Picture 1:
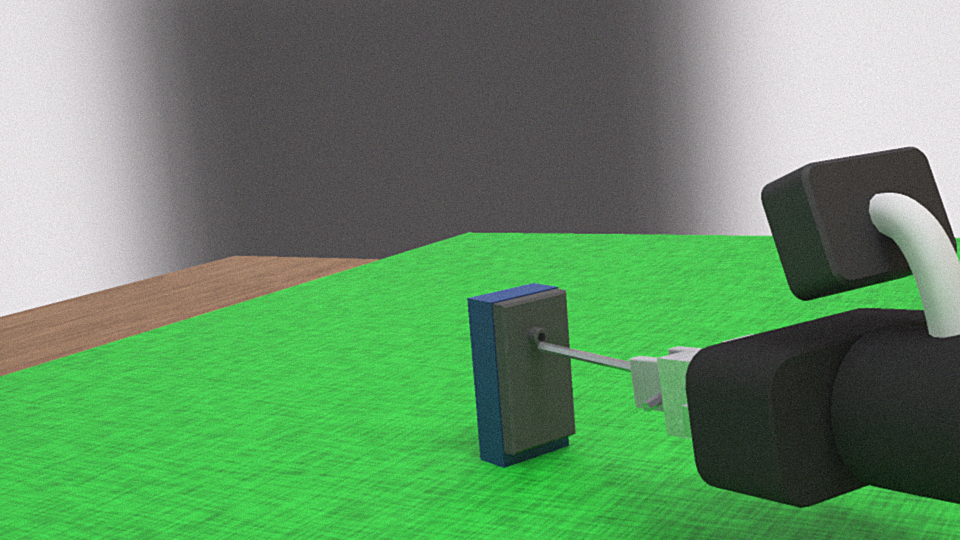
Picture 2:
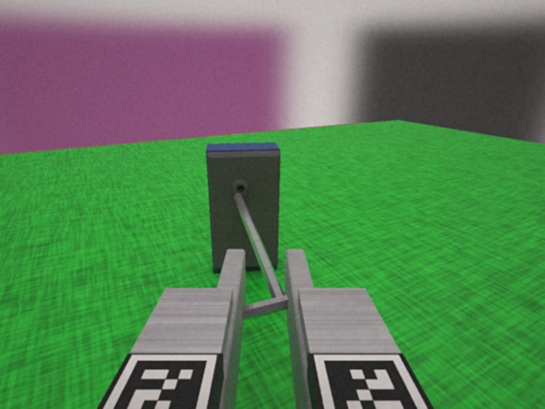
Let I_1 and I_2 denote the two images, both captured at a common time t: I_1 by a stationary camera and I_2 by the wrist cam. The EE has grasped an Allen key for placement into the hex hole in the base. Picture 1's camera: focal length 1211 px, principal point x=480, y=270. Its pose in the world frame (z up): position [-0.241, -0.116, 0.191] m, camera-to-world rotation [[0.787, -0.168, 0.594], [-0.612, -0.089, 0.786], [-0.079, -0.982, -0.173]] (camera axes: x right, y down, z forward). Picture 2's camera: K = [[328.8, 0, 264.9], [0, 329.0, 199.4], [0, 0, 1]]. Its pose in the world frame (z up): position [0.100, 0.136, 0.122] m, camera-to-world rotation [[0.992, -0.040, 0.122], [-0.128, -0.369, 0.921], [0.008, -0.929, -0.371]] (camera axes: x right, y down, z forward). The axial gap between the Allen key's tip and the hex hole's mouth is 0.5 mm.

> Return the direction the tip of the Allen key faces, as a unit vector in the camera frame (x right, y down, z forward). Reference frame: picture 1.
[-0.70, -0.12, 0.70]
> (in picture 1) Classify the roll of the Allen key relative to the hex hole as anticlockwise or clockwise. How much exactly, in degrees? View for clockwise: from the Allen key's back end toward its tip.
Hard to tell from this view: somewhere between 8° clockwise and 21° anticlockwise. A closer look or another angle would help.
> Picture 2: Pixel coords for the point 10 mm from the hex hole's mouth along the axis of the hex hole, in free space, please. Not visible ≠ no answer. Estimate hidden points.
x=241, y=195
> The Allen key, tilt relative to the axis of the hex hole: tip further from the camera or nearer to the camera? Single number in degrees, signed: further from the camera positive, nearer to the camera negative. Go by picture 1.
-7
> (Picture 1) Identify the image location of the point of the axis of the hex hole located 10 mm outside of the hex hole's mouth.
x=556, y=340
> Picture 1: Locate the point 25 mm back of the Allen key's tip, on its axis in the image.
x=581, y=355
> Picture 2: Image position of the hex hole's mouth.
x=240, y=189
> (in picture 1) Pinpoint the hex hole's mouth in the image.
x=541, y=337
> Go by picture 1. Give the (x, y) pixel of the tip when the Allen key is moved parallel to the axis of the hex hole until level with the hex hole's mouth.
x=539, y=346
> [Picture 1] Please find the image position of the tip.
x=540, y=346
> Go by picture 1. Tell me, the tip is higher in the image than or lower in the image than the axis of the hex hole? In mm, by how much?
4.2 mm lower
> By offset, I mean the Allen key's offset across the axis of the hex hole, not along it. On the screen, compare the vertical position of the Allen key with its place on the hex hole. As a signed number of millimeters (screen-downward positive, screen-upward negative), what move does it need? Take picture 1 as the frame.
-4.2 mm
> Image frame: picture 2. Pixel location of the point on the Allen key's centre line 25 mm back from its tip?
x=246, y=217
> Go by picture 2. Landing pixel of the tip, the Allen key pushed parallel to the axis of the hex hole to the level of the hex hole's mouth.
x=237, y=195
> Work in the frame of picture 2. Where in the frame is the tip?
x=237, y=196
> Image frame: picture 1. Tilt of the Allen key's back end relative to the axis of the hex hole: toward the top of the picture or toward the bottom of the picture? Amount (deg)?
1° down
